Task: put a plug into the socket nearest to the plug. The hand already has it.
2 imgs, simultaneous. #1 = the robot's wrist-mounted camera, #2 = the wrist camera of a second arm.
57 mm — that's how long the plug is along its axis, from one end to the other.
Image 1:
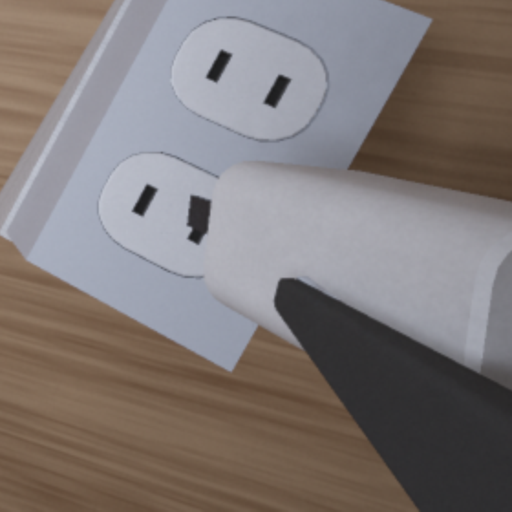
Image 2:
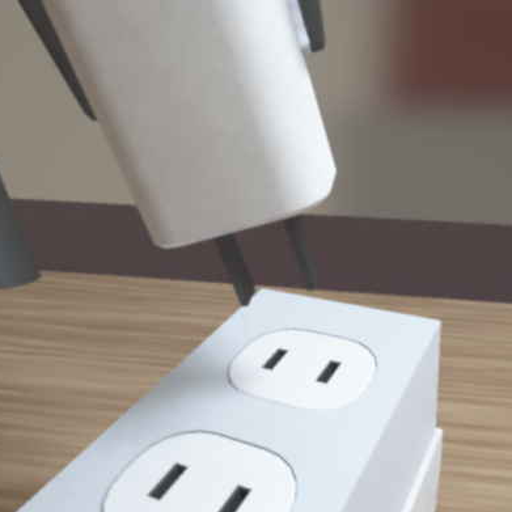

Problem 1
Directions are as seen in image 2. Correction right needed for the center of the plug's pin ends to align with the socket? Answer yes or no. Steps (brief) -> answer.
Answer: Tip at (281, 292), socket at (301, 365)
Gap along the axis ≈ 19.7 mm
Pushed straight in, it lands at (292, 375)
Its miss has a component of 10.3 px left
Scale that way ≈ 4.84 px/mm
Offset = 10.3 / 4.84 = 2.1 mm
So: Yes
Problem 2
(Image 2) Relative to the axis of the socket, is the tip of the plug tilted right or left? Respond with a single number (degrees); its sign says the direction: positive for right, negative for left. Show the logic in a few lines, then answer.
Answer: Tip at (281, 292)
30 mm back along its center line: (221, 129)
If it were straight, that would be at (258, 125)
The difference has a component of 38.7 px left
At about 6.34 px/mm, that's 38.7 / 6.34 = 6.1 mm
Its rear end leans asin(6.1 / 30) = 12° that way, so its tip points right
So: +12
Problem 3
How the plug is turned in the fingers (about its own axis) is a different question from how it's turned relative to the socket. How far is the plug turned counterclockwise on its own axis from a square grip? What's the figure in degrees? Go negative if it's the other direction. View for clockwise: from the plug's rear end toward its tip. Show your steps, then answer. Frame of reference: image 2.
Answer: Across its tip, its midline runs from (245, 300) to (317, 283)
Square in the fingers, that would run from (245, 302) to (317, 281)
So it's rolled about 7° clockwise
So: -7
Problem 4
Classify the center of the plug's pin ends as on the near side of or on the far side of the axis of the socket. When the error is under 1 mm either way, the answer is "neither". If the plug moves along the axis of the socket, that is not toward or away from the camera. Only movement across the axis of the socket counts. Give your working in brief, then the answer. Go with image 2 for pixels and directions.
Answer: Image 2: tip at (281, 292), socket at (301, 365)
Image 1: tip at (223, 213), socket at (172, 214)
Let g be the gap along the axis, d the offset away from image 2's camera, and s the offset to the right in image 2
s ≈ -2.1 mm
In image 2 it looks 13.8 mm out along the axis: 0.8 g + 0.6 d + 0.01 s = 13.8
In image 1 it looks -3.8 mm across the axis (down is positive): 0.89 d + 0.45 s = -3.8
Solving: g = 19.7 mm, d = -3.2 mm
So: Near side
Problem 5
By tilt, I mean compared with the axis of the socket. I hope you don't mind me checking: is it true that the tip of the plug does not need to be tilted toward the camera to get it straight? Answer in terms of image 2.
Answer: Yes
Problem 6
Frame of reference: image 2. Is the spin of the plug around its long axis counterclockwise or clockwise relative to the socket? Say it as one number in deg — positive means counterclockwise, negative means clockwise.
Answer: +21
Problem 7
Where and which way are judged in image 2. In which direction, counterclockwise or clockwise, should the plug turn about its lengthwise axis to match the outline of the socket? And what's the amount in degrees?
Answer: Clockwise, 21 deg
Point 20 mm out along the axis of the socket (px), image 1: (213, 230)
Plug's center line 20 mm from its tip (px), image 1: (310, 245)
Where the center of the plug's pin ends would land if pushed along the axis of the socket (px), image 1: (180, 199)
